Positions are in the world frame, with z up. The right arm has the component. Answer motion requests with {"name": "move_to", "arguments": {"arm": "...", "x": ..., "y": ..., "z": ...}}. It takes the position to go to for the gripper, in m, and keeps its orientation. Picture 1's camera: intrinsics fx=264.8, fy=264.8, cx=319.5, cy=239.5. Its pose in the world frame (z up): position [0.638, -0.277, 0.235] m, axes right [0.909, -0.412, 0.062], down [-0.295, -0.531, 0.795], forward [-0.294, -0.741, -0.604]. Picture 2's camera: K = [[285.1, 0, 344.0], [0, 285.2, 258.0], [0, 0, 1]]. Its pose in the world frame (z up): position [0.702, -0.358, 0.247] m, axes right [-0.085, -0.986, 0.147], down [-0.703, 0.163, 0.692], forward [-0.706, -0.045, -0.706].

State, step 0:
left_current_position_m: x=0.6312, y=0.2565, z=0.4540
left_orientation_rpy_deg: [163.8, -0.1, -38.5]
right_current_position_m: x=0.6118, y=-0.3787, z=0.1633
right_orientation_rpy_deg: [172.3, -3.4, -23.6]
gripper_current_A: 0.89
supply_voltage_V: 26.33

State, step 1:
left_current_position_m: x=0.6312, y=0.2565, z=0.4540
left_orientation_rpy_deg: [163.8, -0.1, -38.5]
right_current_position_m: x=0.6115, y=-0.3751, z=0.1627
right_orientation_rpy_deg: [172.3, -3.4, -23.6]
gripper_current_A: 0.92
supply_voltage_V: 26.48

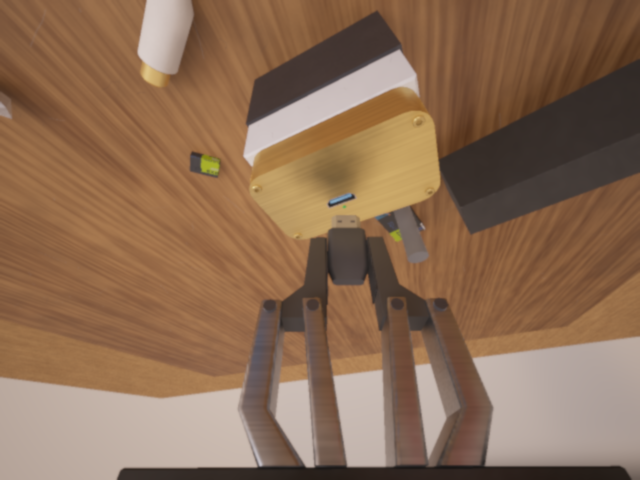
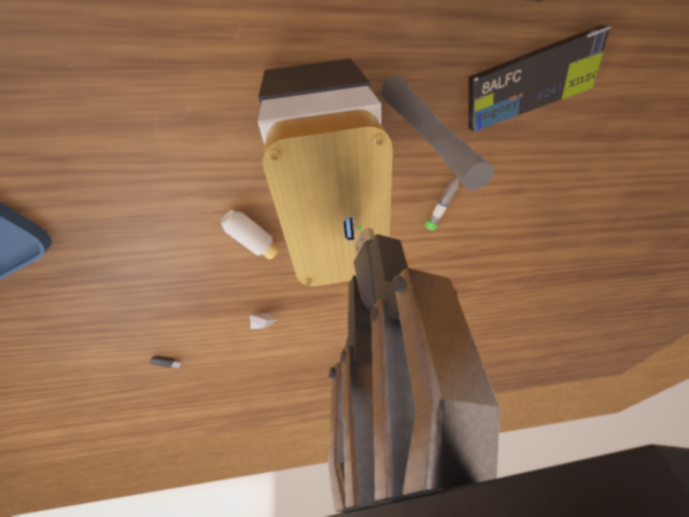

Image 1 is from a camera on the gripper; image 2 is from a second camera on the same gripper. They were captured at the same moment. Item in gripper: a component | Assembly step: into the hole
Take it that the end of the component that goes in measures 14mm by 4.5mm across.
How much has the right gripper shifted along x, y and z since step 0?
x=-0.0003, y=0.0036, z=-0.0006
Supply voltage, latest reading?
26.48 V
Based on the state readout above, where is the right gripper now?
x=0.6115, y=-0.3751, z=0.1627
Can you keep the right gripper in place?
{"name": "move_to", "arguments": {"arm": "right", "x": 0.6115, "y": -0.3751, "z": 0.1627}}
